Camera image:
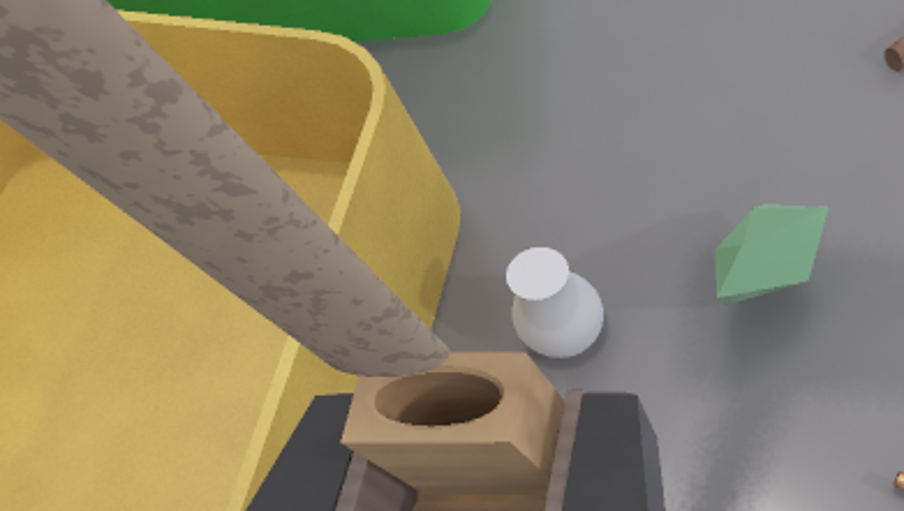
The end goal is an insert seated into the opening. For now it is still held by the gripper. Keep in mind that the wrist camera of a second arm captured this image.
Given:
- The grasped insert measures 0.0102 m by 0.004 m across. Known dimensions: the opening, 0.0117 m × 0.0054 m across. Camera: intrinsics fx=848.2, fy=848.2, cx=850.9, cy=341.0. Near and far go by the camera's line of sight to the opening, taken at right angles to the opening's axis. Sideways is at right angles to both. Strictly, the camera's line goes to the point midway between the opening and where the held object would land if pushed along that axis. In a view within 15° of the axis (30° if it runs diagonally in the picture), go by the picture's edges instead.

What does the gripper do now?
It's lined up and straight, so guide it straight in.
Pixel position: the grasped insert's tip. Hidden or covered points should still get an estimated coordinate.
[387, 355]
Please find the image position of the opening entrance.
[435, 396]
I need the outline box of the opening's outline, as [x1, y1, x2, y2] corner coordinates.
[371, 369, 499, 424]
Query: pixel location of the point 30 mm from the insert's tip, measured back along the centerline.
[97, 104]
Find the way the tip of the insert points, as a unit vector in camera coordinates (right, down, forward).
[0.00, 0.44, 0.90]
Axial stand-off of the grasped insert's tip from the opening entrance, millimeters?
9 mm
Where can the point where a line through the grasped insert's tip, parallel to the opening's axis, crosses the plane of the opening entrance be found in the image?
[435, 396]
